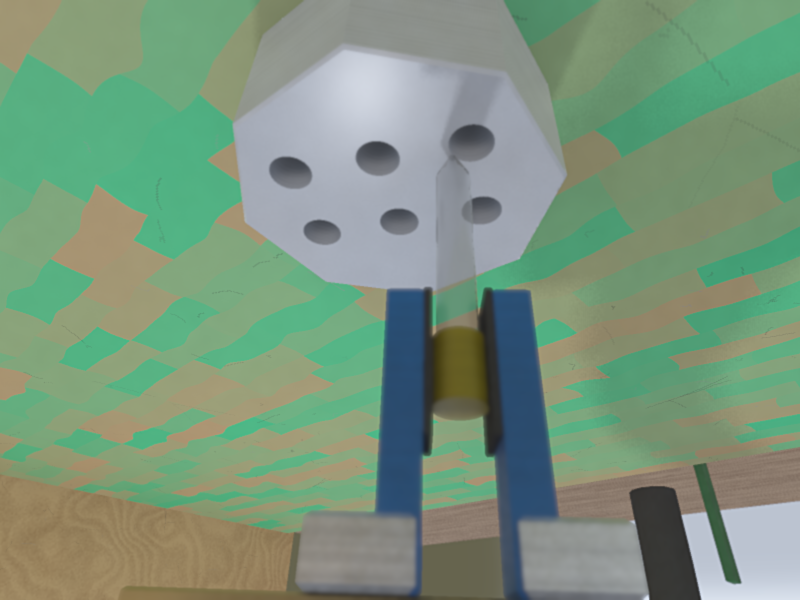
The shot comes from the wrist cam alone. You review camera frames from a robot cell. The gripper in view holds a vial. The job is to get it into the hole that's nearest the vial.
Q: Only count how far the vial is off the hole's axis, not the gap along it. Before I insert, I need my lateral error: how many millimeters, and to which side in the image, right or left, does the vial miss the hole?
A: 5 mm, left
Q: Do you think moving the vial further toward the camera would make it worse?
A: No
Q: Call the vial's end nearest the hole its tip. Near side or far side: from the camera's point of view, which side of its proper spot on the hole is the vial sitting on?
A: Far side
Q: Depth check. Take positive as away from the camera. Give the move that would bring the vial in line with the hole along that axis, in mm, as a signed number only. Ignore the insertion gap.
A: -4
